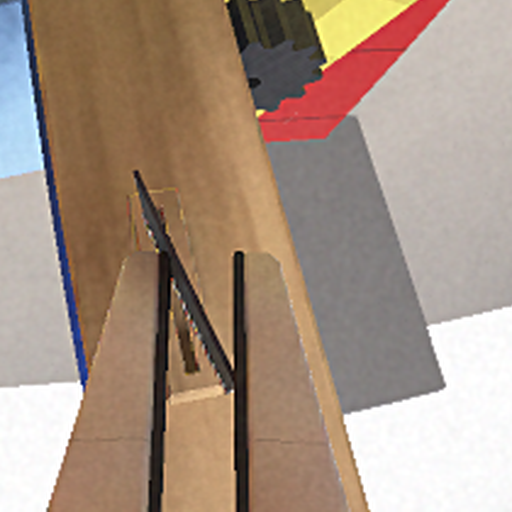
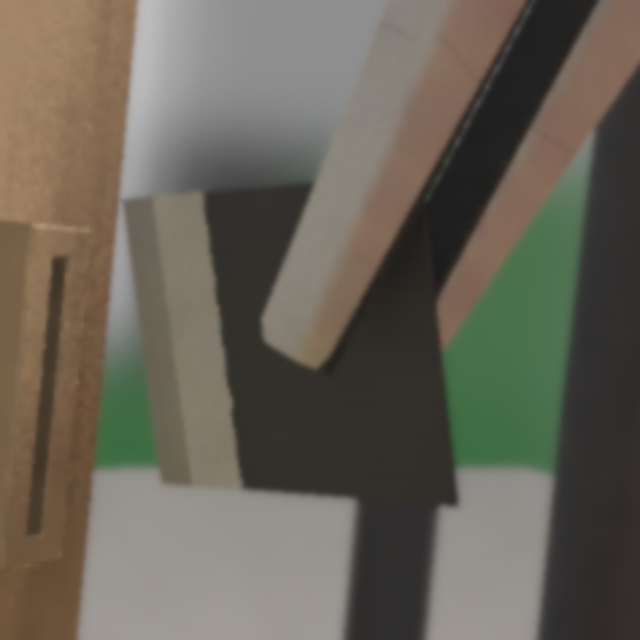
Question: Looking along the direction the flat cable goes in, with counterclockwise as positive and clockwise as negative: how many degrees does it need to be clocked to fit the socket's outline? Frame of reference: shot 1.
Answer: -13°
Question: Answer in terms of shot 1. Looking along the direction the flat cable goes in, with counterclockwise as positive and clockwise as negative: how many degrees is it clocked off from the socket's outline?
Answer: 13°
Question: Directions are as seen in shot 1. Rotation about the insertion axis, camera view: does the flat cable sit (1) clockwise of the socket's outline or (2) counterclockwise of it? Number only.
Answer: 2
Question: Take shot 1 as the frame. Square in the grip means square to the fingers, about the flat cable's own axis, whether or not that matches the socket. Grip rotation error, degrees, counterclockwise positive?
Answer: +26°
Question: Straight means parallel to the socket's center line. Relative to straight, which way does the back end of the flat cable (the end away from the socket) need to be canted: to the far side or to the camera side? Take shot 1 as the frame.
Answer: Far side
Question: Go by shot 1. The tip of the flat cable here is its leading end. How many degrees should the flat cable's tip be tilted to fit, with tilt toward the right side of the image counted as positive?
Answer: -2°
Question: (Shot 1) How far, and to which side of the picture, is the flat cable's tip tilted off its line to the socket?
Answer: 2° to the right
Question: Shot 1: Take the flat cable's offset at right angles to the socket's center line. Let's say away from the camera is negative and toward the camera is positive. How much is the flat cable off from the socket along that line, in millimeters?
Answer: +7 mm
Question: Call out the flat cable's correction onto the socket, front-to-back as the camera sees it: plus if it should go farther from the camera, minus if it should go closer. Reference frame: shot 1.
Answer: +7 mm
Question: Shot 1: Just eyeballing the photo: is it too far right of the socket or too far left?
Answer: It's too far right.
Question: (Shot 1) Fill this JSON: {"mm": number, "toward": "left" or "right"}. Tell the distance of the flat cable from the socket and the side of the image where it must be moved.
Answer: {"mm": 3, "toward": "left"}
